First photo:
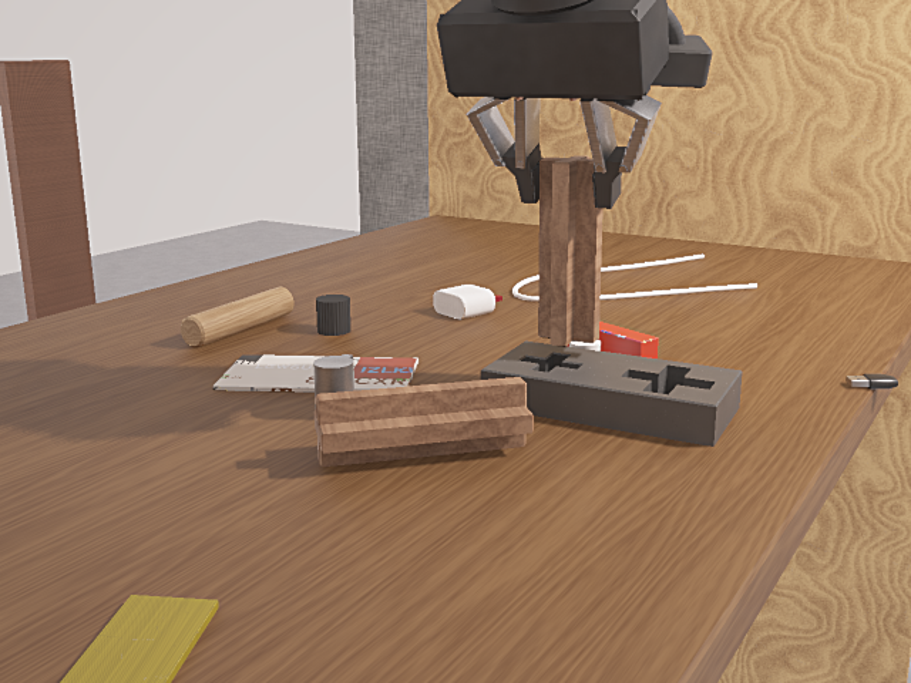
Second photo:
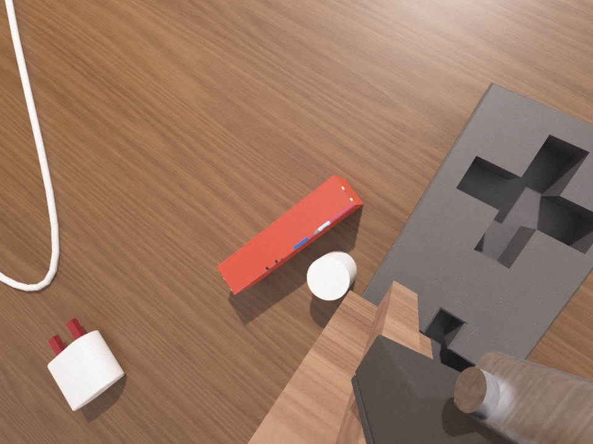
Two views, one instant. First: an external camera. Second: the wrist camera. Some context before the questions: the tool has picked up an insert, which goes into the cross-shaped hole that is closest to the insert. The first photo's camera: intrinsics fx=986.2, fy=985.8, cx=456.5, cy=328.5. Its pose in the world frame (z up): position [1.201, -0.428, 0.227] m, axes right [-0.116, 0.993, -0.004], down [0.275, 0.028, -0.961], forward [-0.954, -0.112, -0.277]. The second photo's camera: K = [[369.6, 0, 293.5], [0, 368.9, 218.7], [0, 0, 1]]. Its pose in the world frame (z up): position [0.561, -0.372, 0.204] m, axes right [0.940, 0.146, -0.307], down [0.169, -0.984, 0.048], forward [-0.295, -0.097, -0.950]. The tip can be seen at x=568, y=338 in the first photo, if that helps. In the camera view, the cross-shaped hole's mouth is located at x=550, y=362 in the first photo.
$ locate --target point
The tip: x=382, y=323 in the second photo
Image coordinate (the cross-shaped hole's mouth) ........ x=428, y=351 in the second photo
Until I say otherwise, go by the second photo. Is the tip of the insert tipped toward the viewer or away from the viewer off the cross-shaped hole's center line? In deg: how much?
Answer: Toward, 1°
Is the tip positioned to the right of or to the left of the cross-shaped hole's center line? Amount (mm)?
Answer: Left, 21 mm
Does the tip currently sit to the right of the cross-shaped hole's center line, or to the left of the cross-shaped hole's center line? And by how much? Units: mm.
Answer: Left, 21 mm
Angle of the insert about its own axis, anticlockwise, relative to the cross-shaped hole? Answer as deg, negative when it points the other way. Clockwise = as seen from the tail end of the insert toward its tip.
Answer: 1
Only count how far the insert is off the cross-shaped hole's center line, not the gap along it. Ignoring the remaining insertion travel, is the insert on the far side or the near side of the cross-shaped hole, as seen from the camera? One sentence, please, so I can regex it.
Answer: It is on the near side.
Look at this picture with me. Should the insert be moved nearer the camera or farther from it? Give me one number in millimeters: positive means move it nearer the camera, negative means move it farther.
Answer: -14 mm
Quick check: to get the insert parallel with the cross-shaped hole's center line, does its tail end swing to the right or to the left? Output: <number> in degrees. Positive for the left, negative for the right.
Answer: 0
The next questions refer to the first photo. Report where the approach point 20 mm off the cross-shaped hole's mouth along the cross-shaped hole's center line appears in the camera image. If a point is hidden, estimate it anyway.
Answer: x=551, y=332
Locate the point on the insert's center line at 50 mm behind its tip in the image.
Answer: x=569, y=266
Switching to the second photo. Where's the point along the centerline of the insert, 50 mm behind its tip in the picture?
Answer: x=371, y=373
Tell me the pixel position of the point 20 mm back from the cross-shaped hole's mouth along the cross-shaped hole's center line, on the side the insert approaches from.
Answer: x=430, y=370
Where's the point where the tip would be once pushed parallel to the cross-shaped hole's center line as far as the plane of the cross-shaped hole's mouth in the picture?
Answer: x=384, y=316
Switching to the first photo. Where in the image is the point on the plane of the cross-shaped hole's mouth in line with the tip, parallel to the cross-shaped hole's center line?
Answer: x=568, y=352
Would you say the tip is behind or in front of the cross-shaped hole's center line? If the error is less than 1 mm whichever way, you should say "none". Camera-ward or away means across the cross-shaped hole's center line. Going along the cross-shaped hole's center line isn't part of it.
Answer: Behind
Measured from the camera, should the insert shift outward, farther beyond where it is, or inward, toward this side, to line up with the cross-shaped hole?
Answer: Inward
